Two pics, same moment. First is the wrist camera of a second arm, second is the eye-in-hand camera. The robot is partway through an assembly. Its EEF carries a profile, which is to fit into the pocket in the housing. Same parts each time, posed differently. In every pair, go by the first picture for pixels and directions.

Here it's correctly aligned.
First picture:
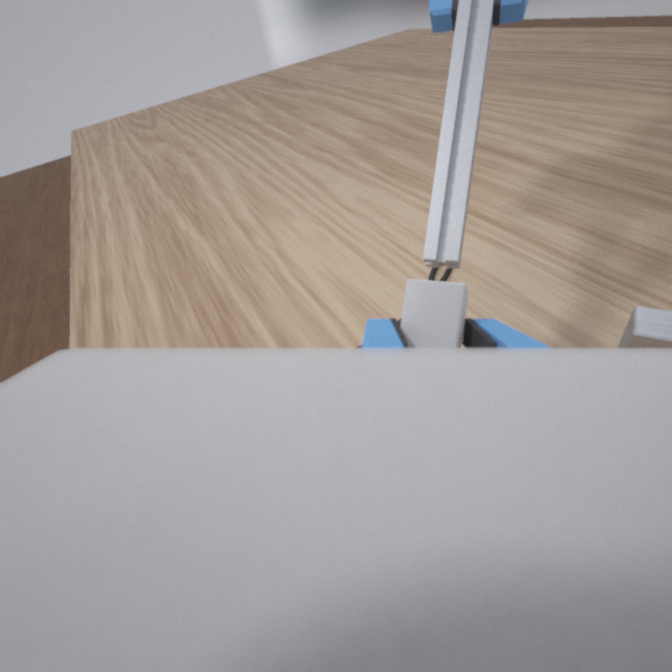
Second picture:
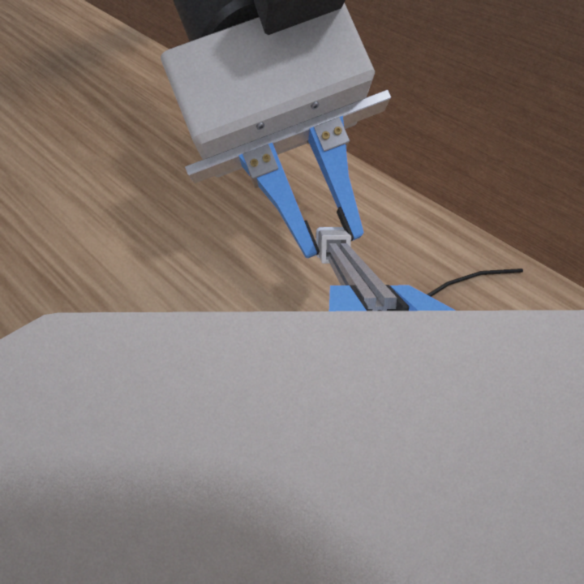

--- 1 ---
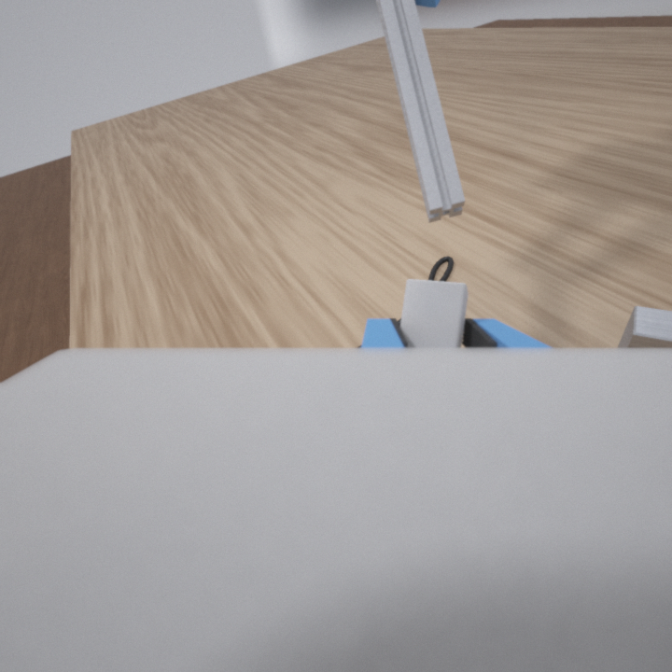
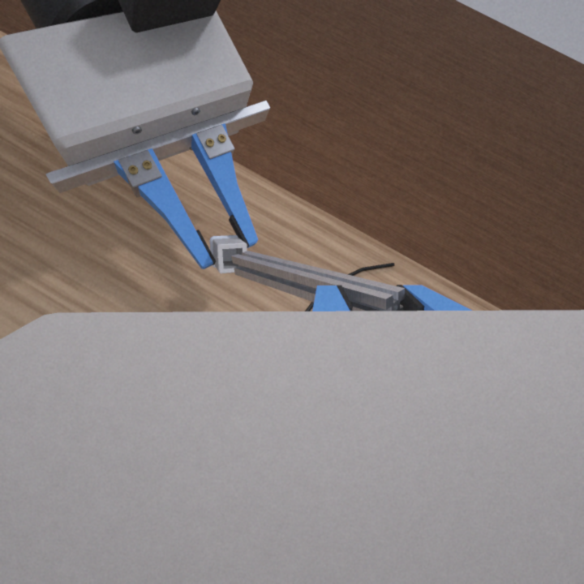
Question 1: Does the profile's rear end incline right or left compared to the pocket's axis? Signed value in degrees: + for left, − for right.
20.1

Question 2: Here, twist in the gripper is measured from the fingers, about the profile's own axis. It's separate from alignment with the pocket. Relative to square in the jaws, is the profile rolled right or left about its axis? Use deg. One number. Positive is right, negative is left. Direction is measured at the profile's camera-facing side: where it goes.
9.4

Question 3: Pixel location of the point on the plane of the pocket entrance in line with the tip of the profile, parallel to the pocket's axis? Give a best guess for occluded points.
(436, 284)

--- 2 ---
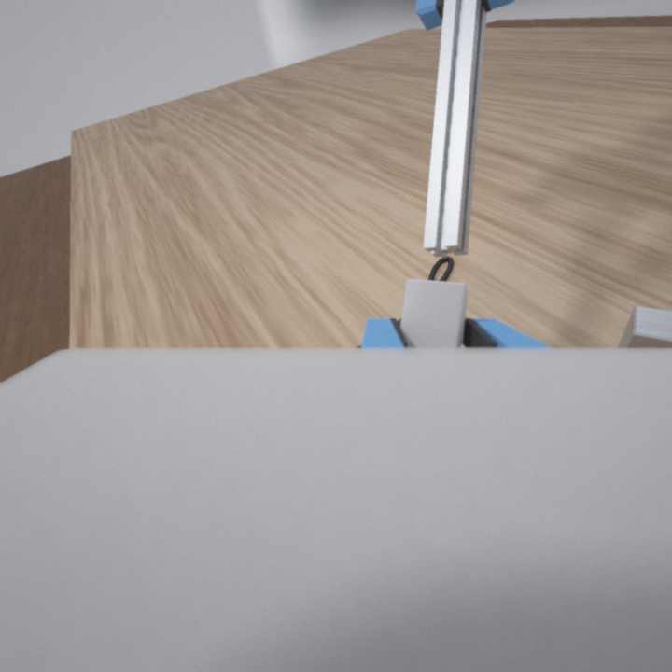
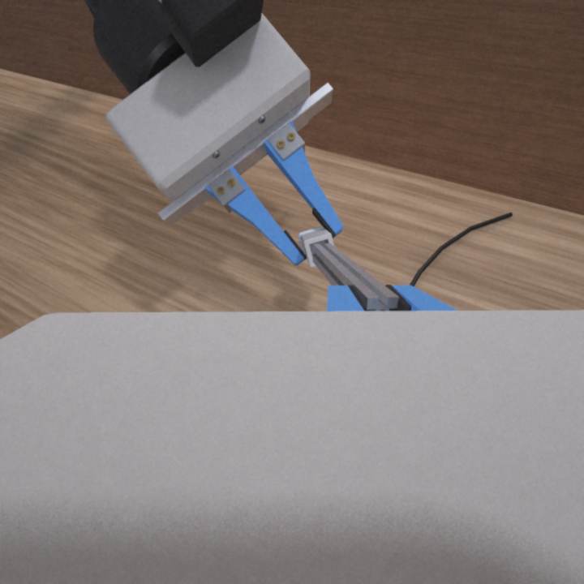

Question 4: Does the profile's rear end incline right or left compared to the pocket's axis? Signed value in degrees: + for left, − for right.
3.0

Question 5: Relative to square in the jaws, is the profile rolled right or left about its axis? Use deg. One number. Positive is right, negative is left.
0.0

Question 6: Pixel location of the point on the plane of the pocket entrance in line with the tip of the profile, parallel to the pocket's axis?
(441, 285)

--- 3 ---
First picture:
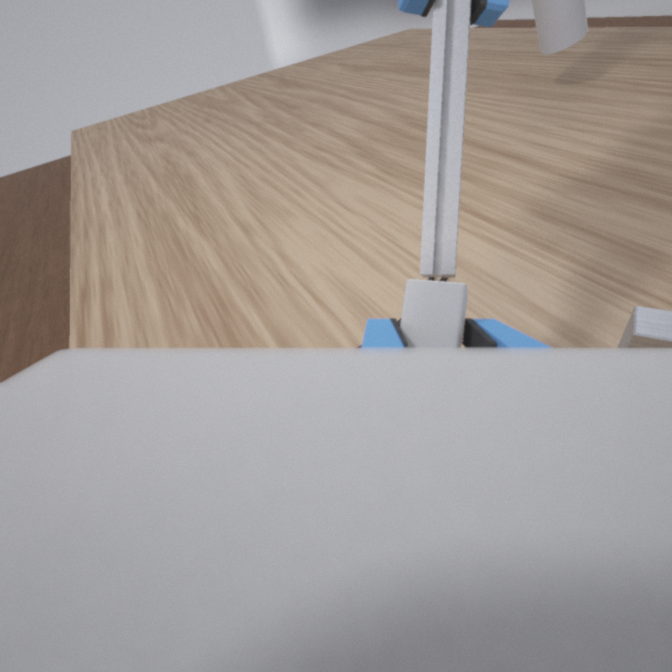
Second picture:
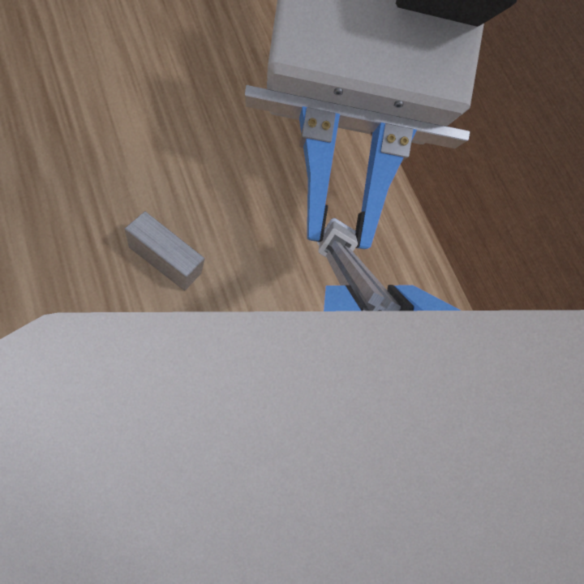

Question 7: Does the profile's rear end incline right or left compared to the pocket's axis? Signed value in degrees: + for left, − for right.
4.7

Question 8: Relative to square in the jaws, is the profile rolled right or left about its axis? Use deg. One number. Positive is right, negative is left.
-27.8

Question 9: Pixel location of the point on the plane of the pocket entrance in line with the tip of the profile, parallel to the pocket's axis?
(436, 287)

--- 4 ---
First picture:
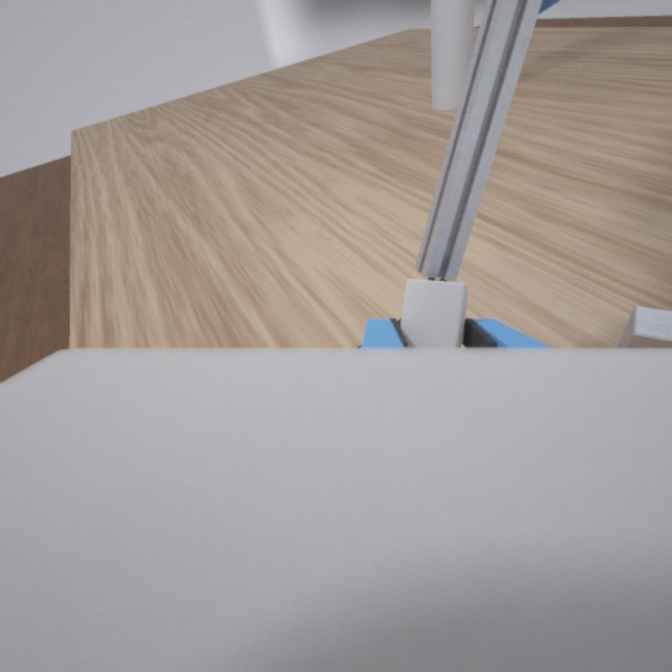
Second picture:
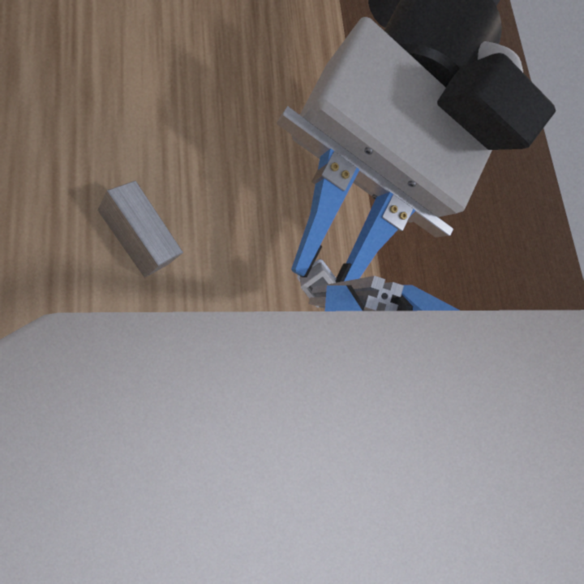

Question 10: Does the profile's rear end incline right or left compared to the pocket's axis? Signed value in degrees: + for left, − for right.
-8.3

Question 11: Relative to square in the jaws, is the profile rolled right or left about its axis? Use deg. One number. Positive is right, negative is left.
-17.7

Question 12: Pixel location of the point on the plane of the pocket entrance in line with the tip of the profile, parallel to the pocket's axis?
(432, 287)

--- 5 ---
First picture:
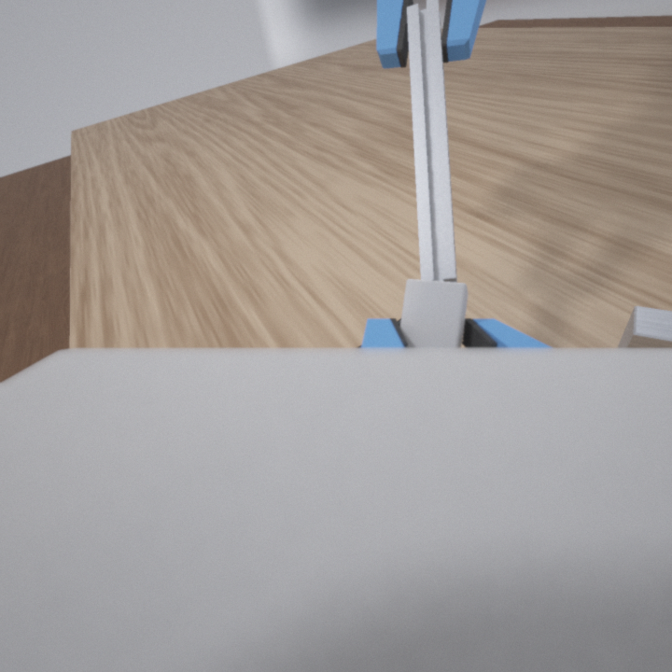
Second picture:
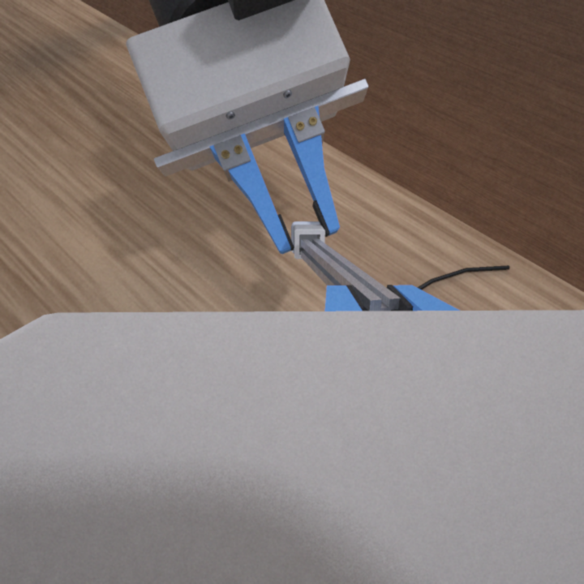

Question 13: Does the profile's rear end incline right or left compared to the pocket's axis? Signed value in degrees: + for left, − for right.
10.6

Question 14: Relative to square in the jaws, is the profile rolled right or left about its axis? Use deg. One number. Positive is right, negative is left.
-0.2

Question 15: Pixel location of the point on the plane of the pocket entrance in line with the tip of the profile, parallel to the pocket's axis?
(439, 287)
